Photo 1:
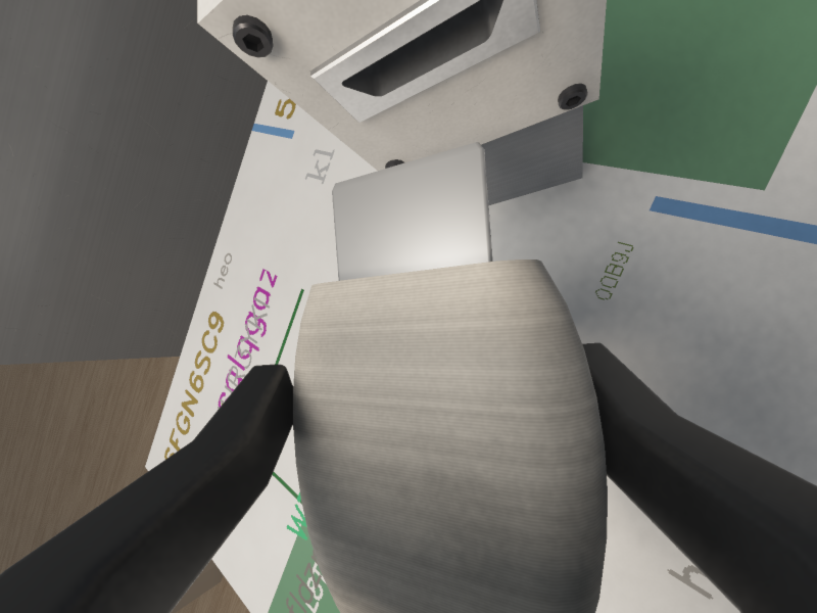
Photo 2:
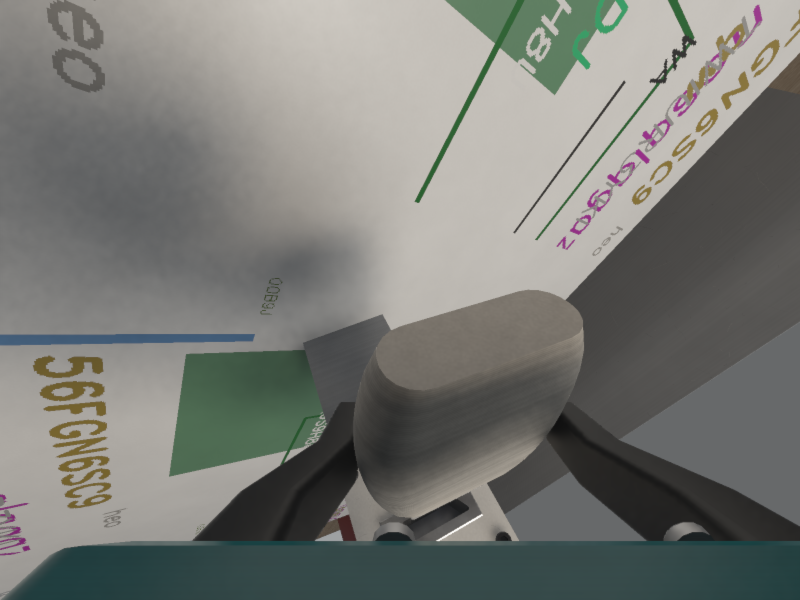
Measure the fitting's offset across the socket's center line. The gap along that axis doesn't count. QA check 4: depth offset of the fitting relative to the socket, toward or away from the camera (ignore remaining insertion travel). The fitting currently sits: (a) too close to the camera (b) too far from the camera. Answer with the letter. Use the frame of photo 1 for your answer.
b
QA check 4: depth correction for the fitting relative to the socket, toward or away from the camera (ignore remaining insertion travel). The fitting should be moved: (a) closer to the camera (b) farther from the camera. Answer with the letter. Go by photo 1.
a
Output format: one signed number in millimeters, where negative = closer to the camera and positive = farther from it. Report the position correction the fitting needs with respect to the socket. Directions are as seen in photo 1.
-5
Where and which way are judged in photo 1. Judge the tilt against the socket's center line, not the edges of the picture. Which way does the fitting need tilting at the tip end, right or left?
Left
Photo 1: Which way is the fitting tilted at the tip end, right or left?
Right
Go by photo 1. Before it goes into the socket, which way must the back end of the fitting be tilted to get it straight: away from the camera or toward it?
The back end must be tilted 8° toward the camera.
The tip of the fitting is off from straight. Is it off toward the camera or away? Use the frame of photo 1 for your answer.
toward
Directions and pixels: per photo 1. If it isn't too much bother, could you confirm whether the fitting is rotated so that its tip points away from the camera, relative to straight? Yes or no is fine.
No
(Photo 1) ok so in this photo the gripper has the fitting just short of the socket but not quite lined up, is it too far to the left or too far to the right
too far to the left
